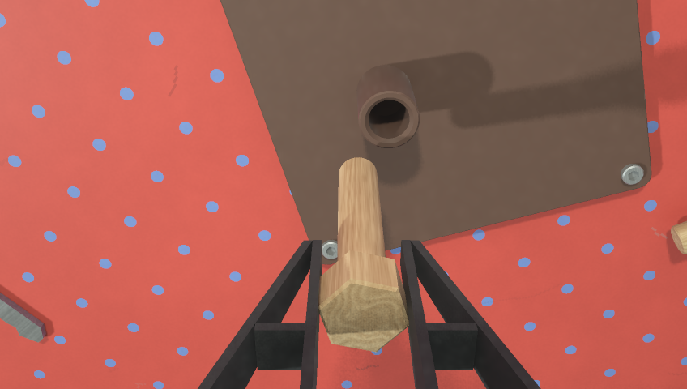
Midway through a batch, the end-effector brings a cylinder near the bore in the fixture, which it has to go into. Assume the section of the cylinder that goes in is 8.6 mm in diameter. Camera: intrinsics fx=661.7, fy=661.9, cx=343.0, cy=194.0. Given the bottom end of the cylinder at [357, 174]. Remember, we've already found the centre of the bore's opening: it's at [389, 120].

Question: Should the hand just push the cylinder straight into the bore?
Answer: Not yet. Move the cylinder 8 mm to the right and 9 mm toward the viewer. Then guide it straight in.
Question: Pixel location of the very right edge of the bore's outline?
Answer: [409, 118]
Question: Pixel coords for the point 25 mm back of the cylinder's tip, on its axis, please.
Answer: [360, 230]
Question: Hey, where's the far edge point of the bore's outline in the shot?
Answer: [391, 139]
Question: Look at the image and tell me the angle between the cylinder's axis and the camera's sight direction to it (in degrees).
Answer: 26
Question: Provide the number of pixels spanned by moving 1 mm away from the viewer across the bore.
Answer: 4.1
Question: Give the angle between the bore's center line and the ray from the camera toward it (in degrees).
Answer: 22
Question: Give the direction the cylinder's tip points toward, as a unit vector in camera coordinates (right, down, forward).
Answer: [0.00, -0.46, 0.89]
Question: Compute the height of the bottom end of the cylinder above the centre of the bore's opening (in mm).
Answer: 7
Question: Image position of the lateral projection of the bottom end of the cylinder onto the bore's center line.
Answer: [391, 132]
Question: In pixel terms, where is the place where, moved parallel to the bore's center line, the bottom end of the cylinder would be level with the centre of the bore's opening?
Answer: [357, 160]
